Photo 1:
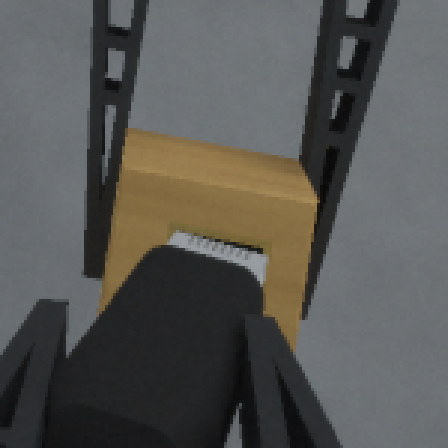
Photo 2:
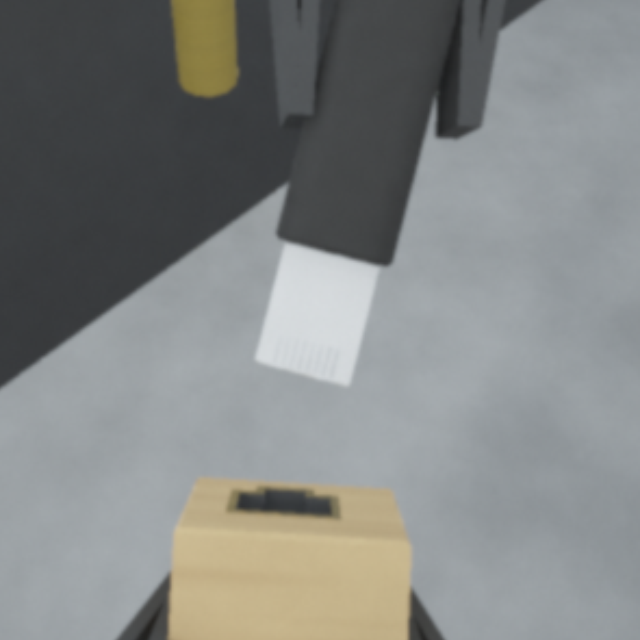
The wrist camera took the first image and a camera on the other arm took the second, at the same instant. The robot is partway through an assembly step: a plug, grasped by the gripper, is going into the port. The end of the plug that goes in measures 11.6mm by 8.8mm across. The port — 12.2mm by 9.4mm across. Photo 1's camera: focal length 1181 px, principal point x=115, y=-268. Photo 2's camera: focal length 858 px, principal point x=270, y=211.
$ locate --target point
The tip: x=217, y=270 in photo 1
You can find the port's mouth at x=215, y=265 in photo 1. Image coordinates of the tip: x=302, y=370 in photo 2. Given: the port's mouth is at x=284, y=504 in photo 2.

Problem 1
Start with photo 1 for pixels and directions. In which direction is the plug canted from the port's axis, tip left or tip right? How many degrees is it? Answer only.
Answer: 11 degrees right

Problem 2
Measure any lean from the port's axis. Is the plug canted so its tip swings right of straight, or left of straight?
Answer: Right

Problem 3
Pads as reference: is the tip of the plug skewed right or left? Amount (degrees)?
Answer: 11 degrees right

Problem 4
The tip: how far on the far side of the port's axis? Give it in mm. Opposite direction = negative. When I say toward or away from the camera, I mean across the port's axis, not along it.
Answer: -5.2

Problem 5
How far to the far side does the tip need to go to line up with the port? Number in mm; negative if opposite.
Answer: 5.2

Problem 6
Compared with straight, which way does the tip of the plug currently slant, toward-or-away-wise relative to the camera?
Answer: Away from the camera

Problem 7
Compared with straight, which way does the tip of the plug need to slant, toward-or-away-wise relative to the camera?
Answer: Toward the camera
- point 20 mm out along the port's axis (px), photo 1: x=223, y=319
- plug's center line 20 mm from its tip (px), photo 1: x=188, y=324
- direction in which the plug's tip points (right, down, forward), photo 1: [0.24, 0.14, 0.96]
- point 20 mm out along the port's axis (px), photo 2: x=291, y=348
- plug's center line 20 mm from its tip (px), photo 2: x=342, y=213
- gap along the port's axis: 18.1 mm
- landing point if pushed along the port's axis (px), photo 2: x=295, y=517
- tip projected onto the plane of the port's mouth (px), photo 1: x=210, y=226

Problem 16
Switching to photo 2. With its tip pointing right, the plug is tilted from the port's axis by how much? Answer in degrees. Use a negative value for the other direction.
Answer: -12

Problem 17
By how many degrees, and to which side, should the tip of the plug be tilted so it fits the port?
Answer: 12° to the right
